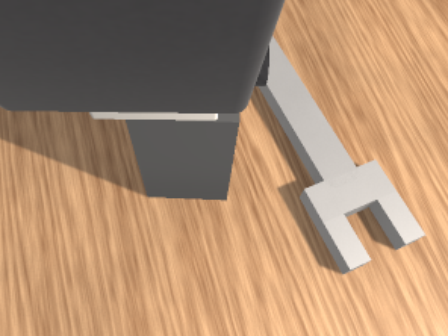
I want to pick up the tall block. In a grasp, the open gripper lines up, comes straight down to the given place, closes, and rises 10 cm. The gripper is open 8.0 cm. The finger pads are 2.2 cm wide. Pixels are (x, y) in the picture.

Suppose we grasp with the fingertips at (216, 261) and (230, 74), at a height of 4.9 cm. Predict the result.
It's held firmly, and lifts cleanly.
